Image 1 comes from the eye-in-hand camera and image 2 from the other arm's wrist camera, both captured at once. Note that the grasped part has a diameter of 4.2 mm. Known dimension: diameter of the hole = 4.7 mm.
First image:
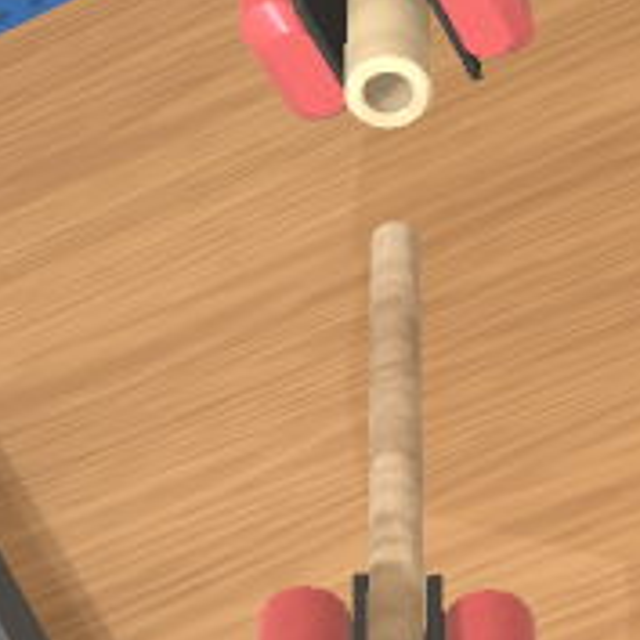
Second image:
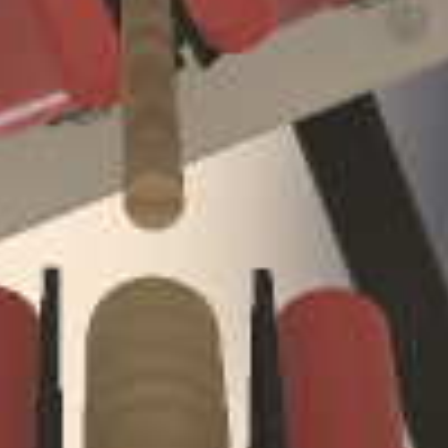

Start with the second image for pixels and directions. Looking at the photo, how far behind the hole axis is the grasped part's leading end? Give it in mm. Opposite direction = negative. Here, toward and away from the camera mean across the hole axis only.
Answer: -1.0

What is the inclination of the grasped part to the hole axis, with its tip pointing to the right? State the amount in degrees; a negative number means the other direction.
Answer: 0

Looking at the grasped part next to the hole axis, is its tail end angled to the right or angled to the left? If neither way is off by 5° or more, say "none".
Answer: none
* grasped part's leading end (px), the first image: x=395, y=240
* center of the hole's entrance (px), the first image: x=388, y=95
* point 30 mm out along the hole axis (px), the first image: x=387, y=303
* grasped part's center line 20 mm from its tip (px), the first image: x=395, y=398
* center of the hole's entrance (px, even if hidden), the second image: x=153, y=336
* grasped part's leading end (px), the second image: x=154, y=201
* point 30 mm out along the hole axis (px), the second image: x=147, y=169
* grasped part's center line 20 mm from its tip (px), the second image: x=149, y=106
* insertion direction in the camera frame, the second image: [-0.04, 0.26, -0.96]
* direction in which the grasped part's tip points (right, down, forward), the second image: [-0.04, 0.27, -0.96]
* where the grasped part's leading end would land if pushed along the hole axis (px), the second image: x=158, y=320
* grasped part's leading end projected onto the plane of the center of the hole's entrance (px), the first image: x=395, y=102

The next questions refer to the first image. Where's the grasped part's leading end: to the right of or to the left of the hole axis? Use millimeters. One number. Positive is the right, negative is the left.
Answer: 0.7

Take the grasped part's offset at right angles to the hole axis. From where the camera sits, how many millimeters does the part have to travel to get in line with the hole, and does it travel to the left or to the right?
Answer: 0.7 mm, to the left
